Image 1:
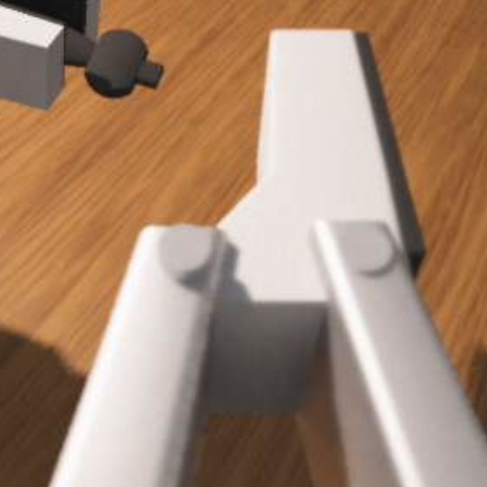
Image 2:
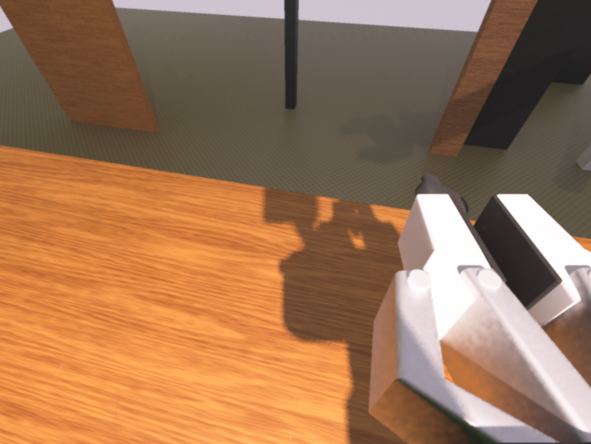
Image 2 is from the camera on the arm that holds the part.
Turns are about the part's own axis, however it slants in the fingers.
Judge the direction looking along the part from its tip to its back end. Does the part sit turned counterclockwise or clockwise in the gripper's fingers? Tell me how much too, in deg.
25° counterclockwise
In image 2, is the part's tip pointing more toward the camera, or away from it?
away
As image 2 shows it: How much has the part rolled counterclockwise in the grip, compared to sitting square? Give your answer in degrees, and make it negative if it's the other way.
-25
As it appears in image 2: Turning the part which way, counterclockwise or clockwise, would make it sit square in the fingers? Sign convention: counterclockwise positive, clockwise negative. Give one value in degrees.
25
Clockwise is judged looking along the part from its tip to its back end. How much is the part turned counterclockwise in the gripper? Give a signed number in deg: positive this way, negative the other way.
25
